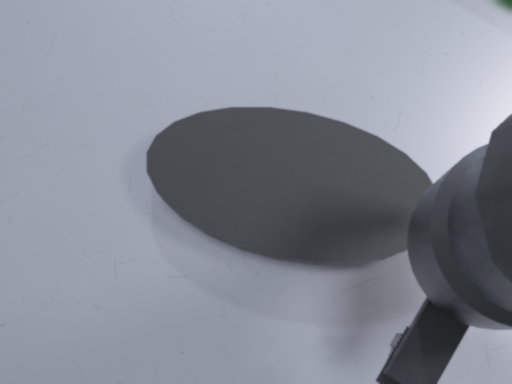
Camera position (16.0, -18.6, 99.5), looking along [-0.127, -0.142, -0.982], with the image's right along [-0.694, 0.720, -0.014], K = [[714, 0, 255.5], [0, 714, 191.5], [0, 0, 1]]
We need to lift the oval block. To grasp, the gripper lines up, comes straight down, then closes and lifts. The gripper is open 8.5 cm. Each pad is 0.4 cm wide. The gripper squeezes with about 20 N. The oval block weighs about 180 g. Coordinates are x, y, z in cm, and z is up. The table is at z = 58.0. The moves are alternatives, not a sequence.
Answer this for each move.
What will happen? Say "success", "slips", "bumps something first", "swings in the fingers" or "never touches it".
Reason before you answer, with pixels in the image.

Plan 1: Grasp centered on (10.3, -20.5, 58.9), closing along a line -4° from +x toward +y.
Open fingertips: (256, 284) and (364, 184)
Their height above the table: 0.9 cm
Way in: a finger hits the oval block at (370, 184).
Answer: bumps something first

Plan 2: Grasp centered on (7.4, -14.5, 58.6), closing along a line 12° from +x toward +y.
Open fingertips: (384, 335) and (458, 208)
Their height above the table: 0.6 cm
Way in: clear.
Between the pads: nothing. They close 0.6 cm to the side of it.
Answer: never touches it
